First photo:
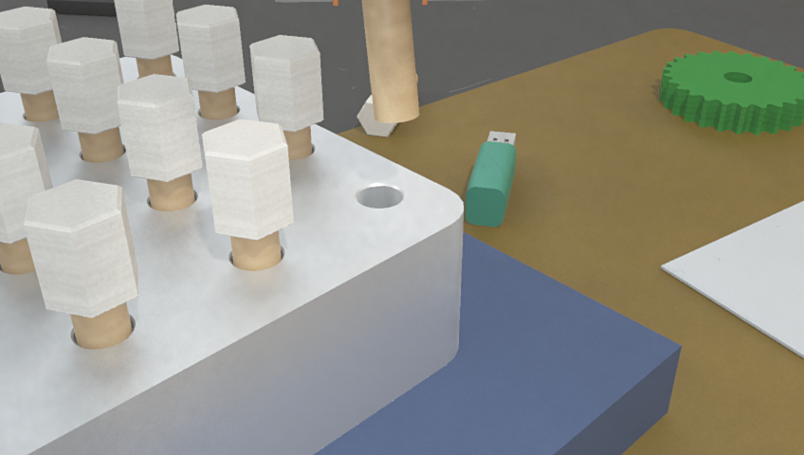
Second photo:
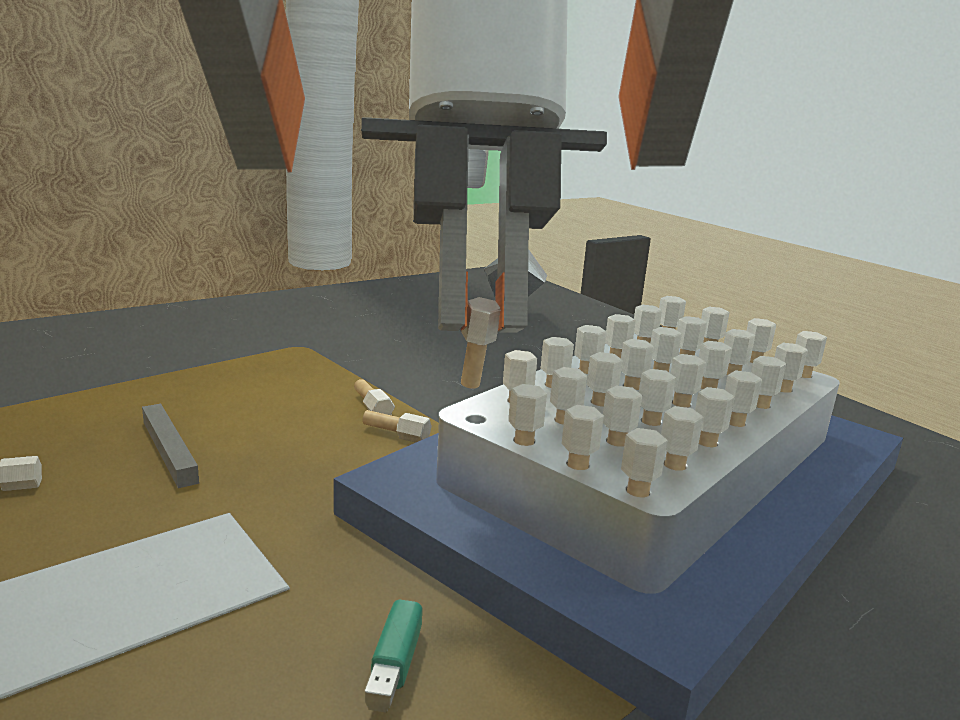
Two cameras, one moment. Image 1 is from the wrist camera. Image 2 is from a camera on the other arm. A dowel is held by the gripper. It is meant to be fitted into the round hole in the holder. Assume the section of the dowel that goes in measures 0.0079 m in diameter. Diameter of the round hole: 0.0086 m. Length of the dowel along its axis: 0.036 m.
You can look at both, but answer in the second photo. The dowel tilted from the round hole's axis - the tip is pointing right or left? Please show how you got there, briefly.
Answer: Tip at (470, 383)
30 mm back along its center line: (481, 318)
If it were straight, that would be at (474, 314)
The difference has a component of 7.5 px right
At about 2.53 px/mm, that's 7.5 / 2.53 = 3.0 mm
Its tail end leans asin(3.0 / 30) = 6° that way, so its tip points left
=> left

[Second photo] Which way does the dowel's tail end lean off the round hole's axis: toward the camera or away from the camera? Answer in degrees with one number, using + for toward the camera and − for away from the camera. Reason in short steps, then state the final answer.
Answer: Tip at (470, 383)
30 mm back along its center line: (481, 318)
If it were straight, that would be at (474, 314)
The difference has a component of 3.1 px toward the camera
At about 0.78 px/mm, that's 3.1 / 0.78 = 4.0 mm
Its tail end leans asin(4.0 / 30) = 8° that way, so its tip points away from the camera
=> 8

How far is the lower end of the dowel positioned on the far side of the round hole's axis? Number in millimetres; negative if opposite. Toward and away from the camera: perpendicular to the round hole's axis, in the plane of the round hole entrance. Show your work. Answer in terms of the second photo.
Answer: The second photo: tip at (470, 383), round hole at (475, 419)
The first photo: tip at (396, 115), round hole at (379, 195)
Let g be the gap along the axis, d the offset away from the second photo's camera, and s the offset to the right in the second photo
s ≈ -3.2 mm
In the second photo it looks 14.5 mm out along the axis: 0.9 g + 0.43 d = 14.5
In the first photo it looks 13.9 mm out along the axis: 0.86 g - 0.5 d + 0.06 s = 13.9
Solving: g = 16.2 mm, d = -0.3 mm
=> -0.3

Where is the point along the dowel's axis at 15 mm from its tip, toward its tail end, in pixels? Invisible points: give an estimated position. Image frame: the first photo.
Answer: (388, 30)

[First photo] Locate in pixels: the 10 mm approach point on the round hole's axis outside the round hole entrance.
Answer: (378, 147)

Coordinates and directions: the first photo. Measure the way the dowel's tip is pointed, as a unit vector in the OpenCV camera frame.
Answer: [0.09, 0.91, 0.41]

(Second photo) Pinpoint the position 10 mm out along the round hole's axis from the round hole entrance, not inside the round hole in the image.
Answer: (477, 397)

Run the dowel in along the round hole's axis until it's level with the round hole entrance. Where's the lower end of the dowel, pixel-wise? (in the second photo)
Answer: (468, 418)

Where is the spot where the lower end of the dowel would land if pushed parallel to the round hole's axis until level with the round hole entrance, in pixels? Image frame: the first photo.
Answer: (397, 195)

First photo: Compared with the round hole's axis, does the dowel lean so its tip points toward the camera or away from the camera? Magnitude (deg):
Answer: toward, 8 deg

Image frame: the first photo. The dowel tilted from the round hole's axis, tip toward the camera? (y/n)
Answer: yes

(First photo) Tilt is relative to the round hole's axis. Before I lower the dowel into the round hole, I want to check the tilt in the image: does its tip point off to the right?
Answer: Yes

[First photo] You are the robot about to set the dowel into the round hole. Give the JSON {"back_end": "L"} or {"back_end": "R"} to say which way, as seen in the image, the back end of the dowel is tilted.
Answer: {"back_end": "L"}
